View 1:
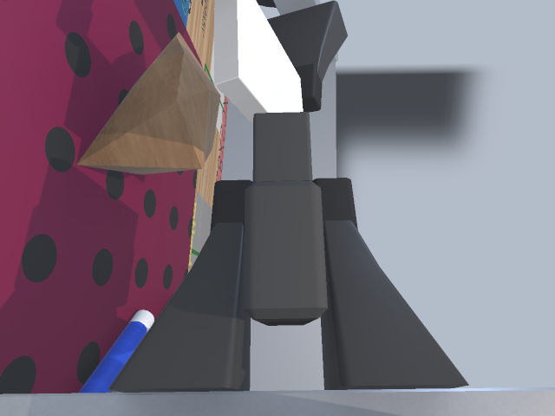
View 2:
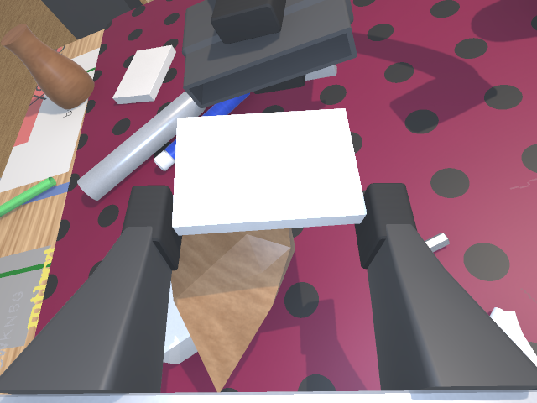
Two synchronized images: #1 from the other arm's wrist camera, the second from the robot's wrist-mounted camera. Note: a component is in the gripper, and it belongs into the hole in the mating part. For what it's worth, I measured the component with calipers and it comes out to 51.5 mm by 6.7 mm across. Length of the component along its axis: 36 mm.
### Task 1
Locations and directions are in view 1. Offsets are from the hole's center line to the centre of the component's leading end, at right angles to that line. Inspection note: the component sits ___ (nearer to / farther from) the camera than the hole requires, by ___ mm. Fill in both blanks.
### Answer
Farther from, 4 mm

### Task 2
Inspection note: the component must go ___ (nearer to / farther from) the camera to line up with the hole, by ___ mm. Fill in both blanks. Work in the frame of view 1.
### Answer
Nearer to, 4 mm

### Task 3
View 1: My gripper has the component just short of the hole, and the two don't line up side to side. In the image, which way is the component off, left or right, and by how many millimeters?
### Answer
Left, 4 mm

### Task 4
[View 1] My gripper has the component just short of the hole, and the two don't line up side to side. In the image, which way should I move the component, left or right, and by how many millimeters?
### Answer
Right, 4 mm

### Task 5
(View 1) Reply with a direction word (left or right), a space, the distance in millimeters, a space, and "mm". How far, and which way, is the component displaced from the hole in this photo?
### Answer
left 4 mm

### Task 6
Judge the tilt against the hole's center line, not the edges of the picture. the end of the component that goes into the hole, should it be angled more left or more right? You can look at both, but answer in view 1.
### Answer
left

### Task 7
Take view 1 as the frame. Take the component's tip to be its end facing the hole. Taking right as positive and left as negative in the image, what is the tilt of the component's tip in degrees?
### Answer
2.1°

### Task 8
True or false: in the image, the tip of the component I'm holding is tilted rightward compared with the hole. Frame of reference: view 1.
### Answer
True
